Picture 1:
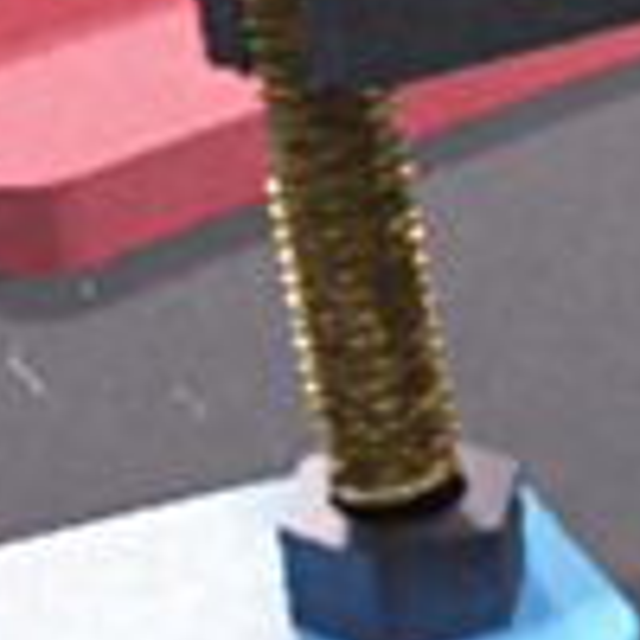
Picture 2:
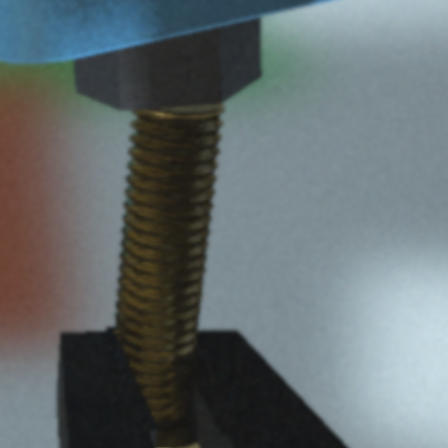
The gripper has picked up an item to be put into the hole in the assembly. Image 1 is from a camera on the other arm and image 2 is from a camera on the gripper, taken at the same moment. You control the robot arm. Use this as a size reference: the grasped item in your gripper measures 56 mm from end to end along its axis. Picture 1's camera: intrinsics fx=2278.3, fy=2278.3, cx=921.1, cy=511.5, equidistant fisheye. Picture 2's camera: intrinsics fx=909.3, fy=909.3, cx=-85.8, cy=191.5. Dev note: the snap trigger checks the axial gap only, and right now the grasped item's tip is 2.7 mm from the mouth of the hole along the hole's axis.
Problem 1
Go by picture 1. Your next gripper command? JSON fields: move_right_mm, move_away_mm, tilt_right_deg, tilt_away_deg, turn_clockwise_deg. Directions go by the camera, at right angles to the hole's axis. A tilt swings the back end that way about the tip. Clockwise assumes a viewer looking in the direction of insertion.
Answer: {"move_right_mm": 0.2, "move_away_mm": 2.3, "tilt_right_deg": 4, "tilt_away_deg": -6, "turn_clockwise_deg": 0}
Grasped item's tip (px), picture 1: (394, 476)
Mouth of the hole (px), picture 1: (398, 491)
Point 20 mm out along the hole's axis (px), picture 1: (377, 279)
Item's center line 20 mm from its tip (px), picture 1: (353, 253)
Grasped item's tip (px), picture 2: (178, 100)
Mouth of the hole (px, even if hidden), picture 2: (166, 85)
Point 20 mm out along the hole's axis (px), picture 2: (173, 228)
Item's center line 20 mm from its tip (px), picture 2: (164, 241)
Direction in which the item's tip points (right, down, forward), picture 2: [-0.01, -0.93, -0.36]
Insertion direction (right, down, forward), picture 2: [-0.14, -0.93, -0.35]
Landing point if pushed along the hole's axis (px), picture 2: (177, 80)
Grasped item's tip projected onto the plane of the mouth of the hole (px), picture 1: (397, 504)
